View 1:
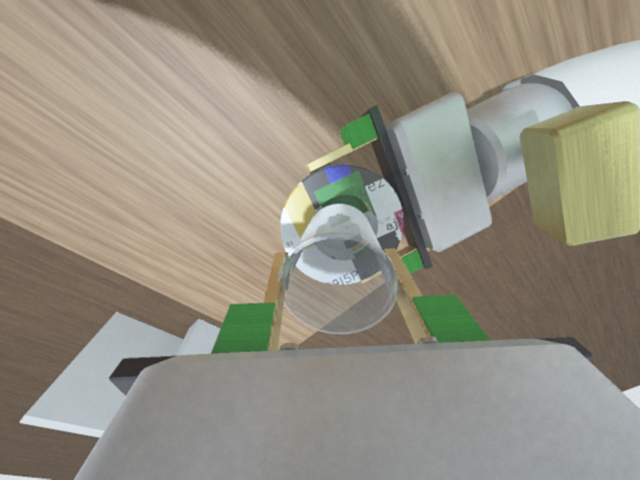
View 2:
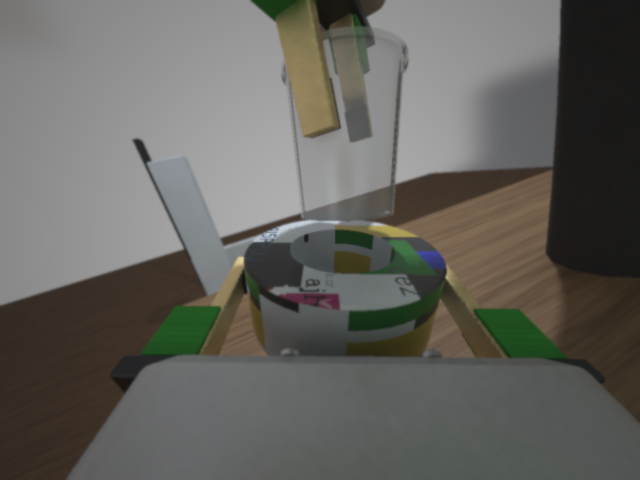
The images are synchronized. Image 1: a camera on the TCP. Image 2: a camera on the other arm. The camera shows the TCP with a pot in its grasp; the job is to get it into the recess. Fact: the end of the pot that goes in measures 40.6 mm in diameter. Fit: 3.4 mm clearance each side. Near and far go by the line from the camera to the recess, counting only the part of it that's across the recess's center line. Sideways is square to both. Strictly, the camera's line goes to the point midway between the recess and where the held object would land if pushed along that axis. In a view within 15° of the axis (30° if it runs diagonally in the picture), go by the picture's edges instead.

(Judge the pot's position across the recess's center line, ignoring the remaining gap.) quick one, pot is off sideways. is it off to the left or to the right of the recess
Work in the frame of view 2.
to the right
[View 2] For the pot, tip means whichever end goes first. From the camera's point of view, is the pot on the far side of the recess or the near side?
The far side
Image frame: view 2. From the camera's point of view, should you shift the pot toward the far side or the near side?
The near side
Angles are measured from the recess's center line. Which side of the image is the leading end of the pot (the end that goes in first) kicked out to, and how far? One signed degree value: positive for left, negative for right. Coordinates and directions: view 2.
-4°
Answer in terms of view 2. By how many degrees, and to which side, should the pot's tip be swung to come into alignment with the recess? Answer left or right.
4 degrees, left
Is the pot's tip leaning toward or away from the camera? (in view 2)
It's leaning toward the camera.
